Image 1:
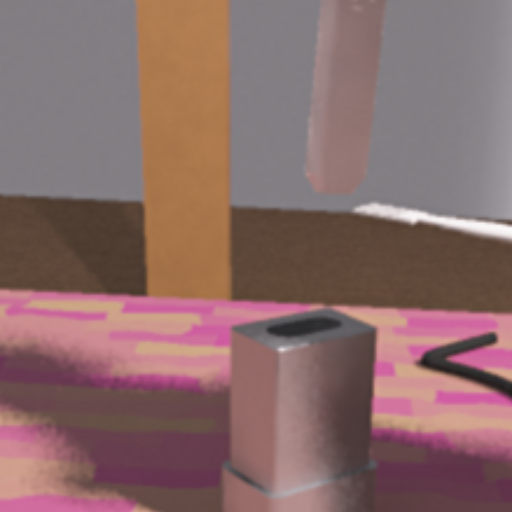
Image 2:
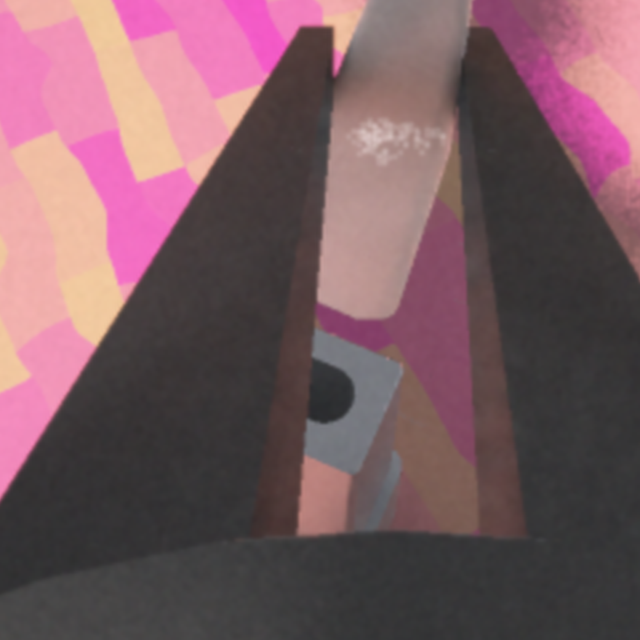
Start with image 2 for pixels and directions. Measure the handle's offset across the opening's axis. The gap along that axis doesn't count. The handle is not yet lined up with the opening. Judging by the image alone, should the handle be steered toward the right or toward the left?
Toward the left
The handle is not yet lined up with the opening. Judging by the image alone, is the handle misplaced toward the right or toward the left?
Toward the right
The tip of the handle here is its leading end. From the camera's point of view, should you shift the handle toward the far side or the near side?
The far side
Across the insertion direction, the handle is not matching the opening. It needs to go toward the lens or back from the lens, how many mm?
Back from the lens, 3.0 mm.
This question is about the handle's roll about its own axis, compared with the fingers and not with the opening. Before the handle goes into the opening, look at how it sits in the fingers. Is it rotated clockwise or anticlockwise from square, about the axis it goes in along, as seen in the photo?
It's rotated clockwise from square.
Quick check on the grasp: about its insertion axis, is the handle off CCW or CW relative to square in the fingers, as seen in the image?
CW
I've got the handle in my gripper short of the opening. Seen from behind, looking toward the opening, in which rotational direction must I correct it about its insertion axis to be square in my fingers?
Counter-clockwise
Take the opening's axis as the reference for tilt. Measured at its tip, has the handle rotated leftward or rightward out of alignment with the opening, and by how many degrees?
Leftward, 6°
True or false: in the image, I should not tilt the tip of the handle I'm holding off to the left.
True
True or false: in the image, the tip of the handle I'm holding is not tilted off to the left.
False
